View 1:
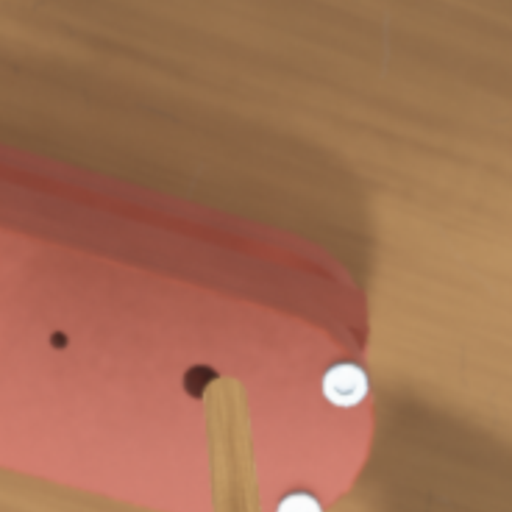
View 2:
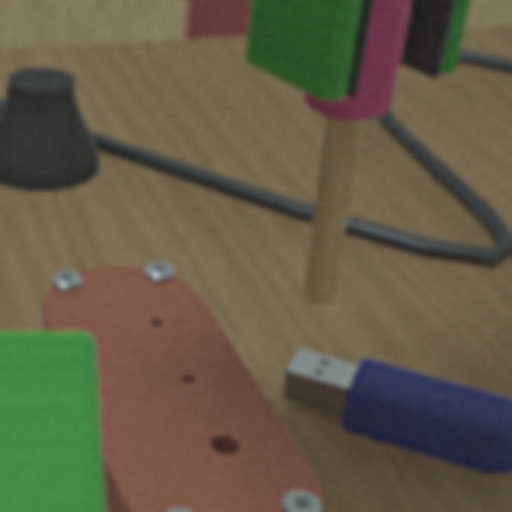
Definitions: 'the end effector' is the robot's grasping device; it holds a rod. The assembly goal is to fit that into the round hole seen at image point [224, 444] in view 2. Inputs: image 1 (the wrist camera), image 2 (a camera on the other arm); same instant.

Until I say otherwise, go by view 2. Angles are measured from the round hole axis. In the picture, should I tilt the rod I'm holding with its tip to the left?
Yes

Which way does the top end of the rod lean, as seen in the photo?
Left

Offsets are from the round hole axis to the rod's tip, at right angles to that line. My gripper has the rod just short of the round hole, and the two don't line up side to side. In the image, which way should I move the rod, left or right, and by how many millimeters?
Left, 9.3 mm

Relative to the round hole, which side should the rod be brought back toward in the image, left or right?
Left

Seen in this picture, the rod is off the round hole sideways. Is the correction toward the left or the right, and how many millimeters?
Toward the left, 9.3 mm

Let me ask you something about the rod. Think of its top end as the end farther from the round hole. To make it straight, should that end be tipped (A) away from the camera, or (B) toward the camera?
A

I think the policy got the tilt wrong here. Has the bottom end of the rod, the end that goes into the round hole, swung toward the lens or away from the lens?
away

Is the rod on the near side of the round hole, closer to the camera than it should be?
No

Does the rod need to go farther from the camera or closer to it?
Closer to the camera, by 3.5 mm.

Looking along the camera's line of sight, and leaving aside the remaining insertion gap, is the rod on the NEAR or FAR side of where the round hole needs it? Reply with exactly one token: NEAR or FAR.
FAR
